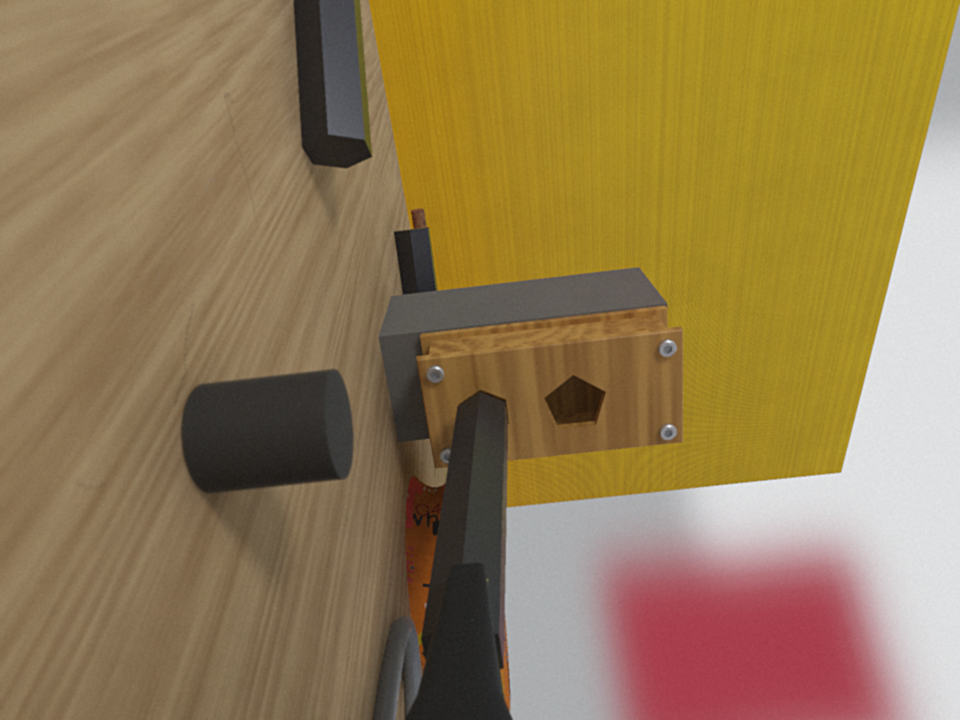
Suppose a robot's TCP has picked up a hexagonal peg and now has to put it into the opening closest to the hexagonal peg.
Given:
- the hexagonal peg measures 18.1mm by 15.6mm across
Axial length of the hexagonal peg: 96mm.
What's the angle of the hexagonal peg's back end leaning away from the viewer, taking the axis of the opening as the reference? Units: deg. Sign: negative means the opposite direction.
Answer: +1
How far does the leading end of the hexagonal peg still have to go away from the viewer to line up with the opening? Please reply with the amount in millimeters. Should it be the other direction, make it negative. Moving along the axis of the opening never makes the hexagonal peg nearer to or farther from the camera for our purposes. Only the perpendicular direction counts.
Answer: +3
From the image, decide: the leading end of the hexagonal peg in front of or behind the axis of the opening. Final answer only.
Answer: in front
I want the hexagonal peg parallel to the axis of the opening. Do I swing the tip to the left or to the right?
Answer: left
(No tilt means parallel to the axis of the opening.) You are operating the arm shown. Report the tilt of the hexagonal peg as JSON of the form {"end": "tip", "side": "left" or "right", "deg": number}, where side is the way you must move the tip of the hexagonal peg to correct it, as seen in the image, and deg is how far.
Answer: {"end": "tip", "side": "left", "deg": 3}
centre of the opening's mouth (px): x=483, y=414
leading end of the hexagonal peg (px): x=482, y=416
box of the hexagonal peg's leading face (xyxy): [457, 393, 507, 438]
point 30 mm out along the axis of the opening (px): x=485, y=462
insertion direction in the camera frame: [-0.01, -0.40, 0.91]
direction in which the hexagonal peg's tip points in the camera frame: [0.05, -0.41, 0.91]
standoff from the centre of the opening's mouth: 7 mm
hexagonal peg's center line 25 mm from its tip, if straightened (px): x=484, y=457
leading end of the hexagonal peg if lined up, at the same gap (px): x=483, y=424
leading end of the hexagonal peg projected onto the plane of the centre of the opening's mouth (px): x=482, y=406
